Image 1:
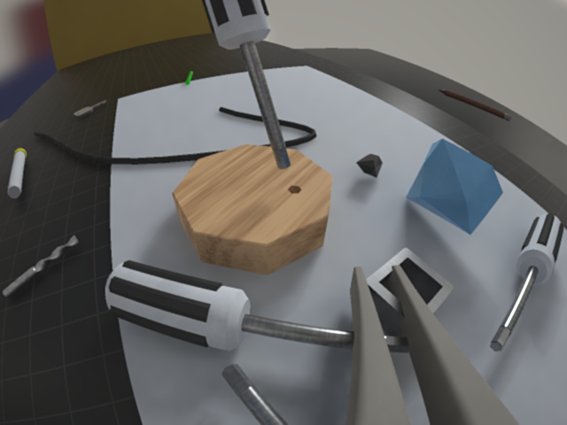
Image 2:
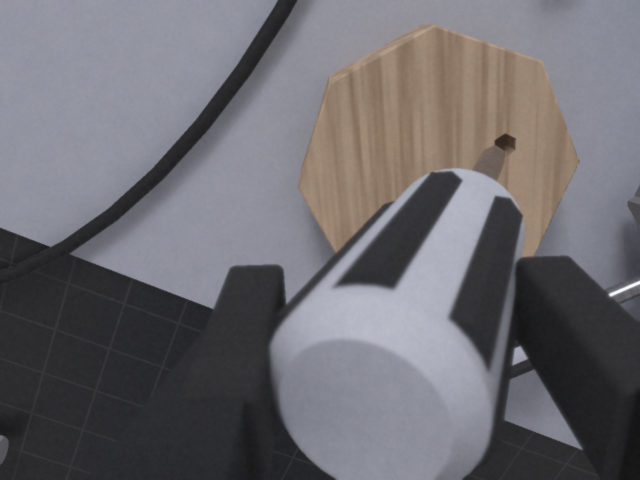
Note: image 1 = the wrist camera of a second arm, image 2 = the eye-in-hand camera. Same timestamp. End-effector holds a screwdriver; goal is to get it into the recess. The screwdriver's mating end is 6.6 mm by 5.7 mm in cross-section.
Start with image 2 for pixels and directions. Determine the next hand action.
Swing the screwdriver's rear end 22° to the right, pivoting on its tip. Twist it 3° anticlockwise, as seen from its rear end. Move the screwdriver 6 mm to the right and 1 mm toward the top of the picture. Then push it straight in.
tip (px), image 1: (284, 167)
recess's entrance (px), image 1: (294, 189)
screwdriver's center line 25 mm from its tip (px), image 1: (269, 117)
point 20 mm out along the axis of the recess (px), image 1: (296, 154)
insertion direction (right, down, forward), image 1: [-0.02, 0.74, 0.67]
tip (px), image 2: (494, 156)
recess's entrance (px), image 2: (504, 145)
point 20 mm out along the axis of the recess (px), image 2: (527, 161)
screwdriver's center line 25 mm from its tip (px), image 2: (482, 178)
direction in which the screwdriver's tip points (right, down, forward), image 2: [0.38, -0.34, 0.86]
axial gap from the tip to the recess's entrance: 11 mm
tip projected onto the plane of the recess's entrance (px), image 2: (483, 148)
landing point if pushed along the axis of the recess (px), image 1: (283, 185)
